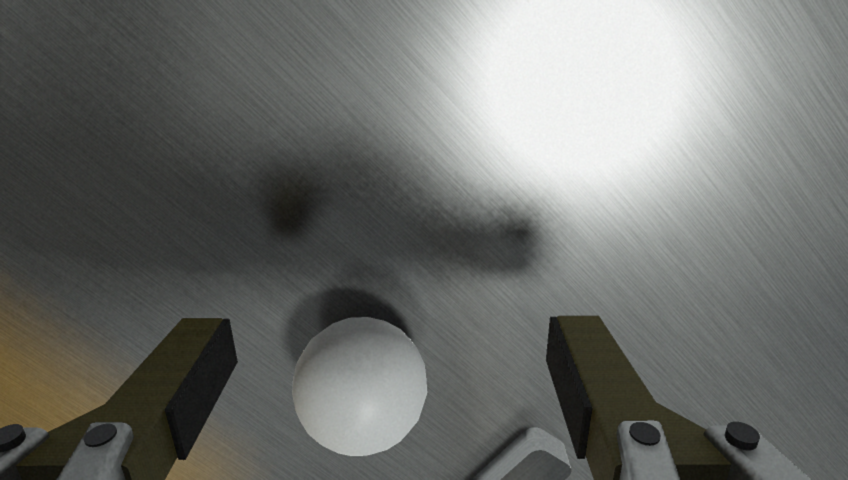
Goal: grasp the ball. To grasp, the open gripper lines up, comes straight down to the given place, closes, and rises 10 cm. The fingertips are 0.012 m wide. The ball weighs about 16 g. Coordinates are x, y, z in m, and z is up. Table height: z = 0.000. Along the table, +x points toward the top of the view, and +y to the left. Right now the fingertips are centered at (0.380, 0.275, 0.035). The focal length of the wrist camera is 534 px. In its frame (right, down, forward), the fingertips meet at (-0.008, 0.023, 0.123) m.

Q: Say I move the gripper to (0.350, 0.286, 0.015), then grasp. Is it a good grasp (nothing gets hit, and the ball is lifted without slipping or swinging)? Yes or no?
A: Yes
